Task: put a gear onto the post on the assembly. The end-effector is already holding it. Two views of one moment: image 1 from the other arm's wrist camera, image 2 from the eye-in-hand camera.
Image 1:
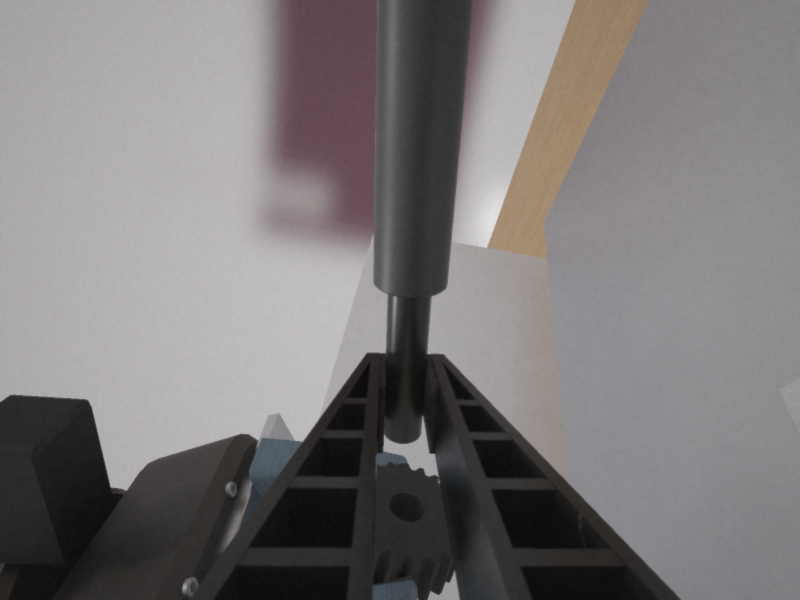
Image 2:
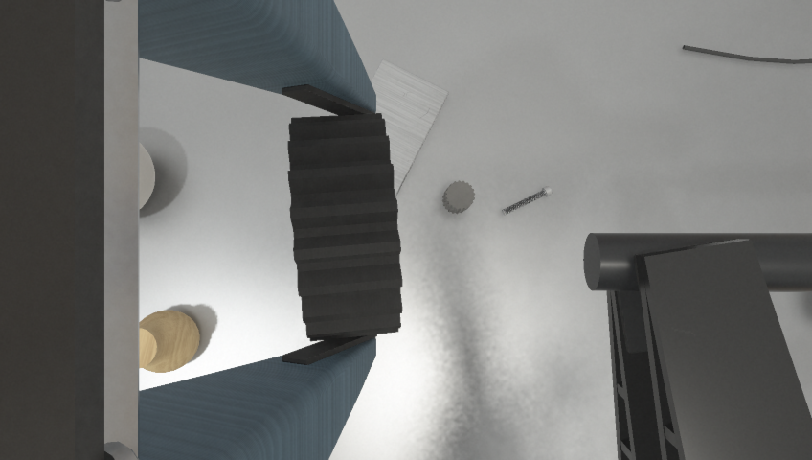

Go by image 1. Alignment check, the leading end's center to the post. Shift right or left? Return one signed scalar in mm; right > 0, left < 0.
-3
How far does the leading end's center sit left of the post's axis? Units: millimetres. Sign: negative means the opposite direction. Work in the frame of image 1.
-3
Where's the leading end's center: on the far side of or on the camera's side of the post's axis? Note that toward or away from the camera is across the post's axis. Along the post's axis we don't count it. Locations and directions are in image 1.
far side
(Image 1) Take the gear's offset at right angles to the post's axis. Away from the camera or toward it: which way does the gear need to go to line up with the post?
toward
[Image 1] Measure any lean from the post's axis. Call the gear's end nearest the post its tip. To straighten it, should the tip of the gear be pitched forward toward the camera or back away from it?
The tip should be pitched forward toward the camera.
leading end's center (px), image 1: (406, 506)
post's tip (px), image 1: (402, 430)
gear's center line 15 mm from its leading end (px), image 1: (396, 542)
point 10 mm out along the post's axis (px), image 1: (400, 459)
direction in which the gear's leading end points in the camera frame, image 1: [0.22, -0.92, -0.31]
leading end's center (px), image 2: (387, 223)
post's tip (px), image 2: (591, 261)
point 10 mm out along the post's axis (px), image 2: (533, 261)
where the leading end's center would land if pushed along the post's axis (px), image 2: (586, 222)
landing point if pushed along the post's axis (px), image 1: (412, 413)
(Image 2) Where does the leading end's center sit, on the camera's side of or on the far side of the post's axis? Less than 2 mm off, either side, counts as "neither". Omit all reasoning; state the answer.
far side
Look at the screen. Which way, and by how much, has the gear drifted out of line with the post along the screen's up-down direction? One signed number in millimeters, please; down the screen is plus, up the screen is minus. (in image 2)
-7 mm
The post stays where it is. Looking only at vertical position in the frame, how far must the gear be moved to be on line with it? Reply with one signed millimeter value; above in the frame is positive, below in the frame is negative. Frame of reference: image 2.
-7 mm
